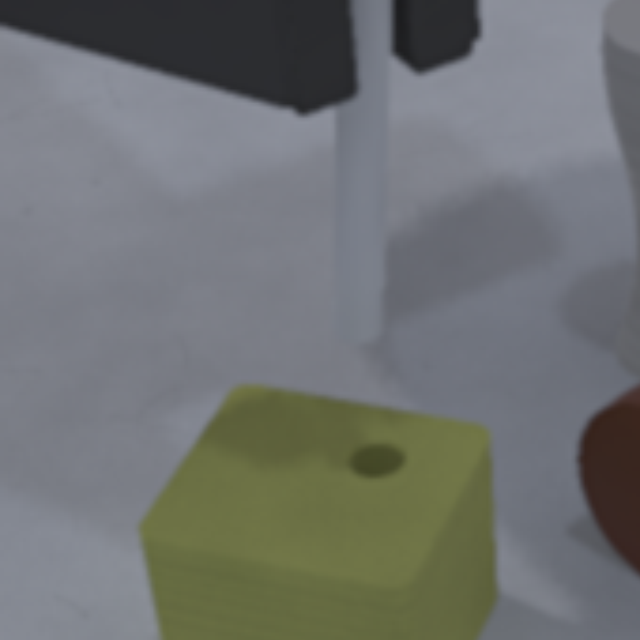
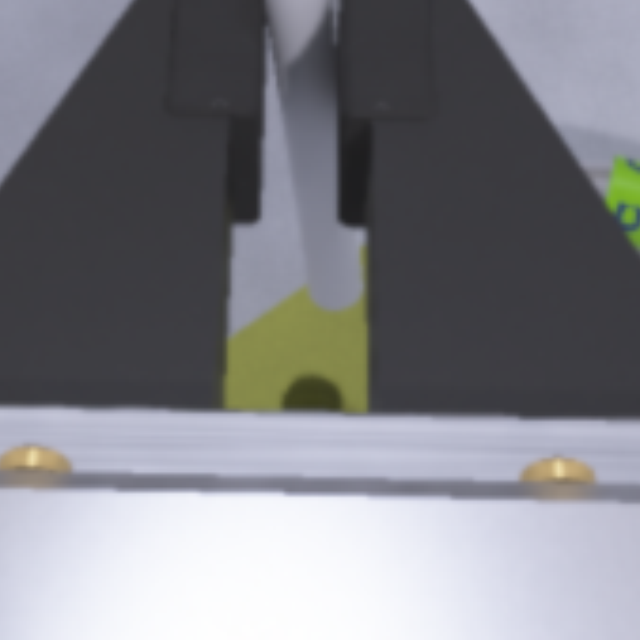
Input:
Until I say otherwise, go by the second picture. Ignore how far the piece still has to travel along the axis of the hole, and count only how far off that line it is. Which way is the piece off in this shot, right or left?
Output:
It's off to the right.
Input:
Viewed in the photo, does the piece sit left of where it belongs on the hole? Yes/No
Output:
No
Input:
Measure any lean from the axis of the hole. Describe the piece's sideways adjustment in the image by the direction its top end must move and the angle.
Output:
Right, 6°
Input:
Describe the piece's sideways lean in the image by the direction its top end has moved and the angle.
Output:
Left, 6°
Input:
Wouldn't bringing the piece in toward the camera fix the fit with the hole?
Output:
Yes
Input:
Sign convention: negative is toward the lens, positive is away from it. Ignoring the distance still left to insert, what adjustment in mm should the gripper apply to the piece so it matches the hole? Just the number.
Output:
-2
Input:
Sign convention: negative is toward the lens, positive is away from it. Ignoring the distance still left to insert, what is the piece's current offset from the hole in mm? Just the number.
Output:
2
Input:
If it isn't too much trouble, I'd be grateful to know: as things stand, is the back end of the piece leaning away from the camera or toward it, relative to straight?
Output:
Away
